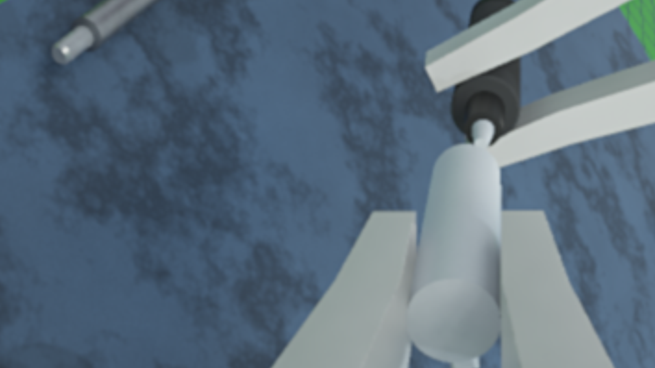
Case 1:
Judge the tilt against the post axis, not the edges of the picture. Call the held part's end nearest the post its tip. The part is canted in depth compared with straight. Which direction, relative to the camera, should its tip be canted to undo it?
Toward the camera
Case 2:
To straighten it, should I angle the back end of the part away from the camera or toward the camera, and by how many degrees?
Away from the camera, 3.7 degrees
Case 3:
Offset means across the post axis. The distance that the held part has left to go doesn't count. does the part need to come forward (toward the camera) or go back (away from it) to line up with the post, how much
forward, 1 mm
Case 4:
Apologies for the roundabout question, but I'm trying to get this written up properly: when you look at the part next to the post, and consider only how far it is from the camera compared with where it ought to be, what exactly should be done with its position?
Move it closer to the camera
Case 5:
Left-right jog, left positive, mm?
-2 mm
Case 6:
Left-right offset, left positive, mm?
2 mm
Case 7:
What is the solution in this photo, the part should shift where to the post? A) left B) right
B
